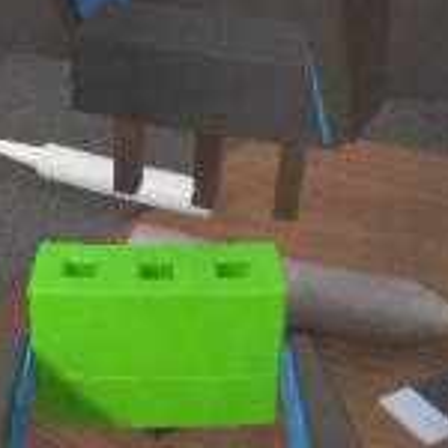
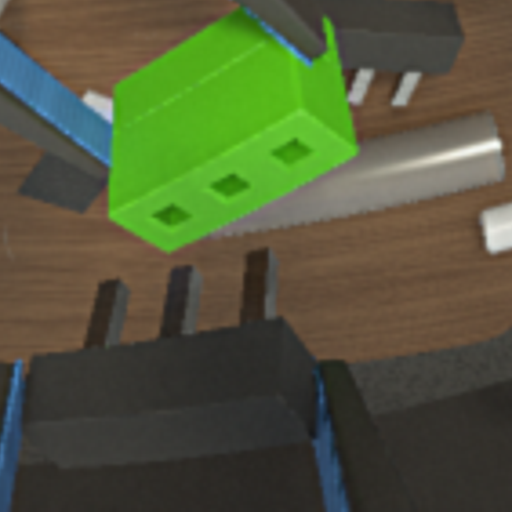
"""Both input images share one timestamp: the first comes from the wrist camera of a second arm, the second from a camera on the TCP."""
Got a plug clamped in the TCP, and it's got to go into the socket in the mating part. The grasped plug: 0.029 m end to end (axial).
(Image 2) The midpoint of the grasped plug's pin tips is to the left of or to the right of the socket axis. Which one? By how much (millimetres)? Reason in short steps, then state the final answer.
Leading end at (186,273), socket at (230,189)
Gap along the axis ≈ 14.2 mm
Pushed straight in, it lands at (184,200)
Its miss has a component of 45.8 px left
Scale that way ≈ 6.44 px/mm
Offset = 45.8 / 6.44 = 7.1 mm
So: 7.1 mm left
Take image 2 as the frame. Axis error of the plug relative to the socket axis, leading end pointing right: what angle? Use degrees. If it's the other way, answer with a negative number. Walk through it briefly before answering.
Leading end at (186,273)
20 mm back along its center line: (169,381)
If it were straight, that would be at (189,388)
The difference has a component of 19.3 px left
At about 7.55 px/mm, that's 19.3 / 7.55 = 2.6 mm
Its tail end leans asin(2.6 / 20) = 7° that way, so its leading end points right
So: +7
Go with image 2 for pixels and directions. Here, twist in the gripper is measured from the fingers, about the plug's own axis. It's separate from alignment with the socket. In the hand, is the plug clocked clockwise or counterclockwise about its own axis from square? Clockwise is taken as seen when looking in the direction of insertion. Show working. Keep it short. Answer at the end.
Across its leading end, its midline runs from (104,288) to (274,254)
Square in the fingers, that would run from (93,264) to (281,278)
So it's rolled about 26° counterclockwise
So: counterclockwise
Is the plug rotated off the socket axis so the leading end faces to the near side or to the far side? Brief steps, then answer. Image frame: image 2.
Leading end at (186,273)
20 mm back along its center line: (169,381)
If it were straight, that would be at (189,388)
The difference has a component of 6.2 px to the near side
At about 3.01 px/mm, that's 6.2 / 3.01 = 2.1 mm
Its tail end leans asin(2.1 / 20) = 6° that way, so its leading end points to the far side
So: far side
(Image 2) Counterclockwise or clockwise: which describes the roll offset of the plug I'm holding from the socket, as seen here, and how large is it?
Clockwise, 15°.
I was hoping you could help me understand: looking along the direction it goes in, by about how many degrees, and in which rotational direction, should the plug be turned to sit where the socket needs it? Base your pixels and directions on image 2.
15° counterclockwise
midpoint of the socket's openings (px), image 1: (158,268)
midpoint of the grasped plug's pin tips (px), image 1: (205,201)
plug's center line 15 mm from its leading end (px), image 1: (211,121)
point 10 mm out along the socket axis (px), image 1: (158,216)
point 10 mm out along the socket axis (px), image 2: (233,240)
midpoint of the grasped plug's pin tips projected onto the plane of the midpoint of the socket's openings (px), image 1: (203,276)
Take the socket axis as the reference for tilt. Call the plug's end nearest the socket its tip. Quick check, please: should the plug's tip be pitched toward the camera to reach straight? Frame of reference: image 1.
Yes
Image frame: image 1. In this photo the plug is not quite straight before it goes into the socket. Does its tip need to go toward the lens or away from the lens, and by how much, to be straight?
Toward the lens, 9°
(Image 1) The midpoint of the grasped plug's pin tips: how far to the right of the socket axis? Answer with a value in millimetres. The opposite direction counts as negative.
+7.1
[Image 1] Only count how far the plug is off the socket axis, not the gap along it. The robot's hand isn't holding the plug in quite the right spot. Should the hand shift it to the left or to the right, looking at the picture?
It should shift it to the left.
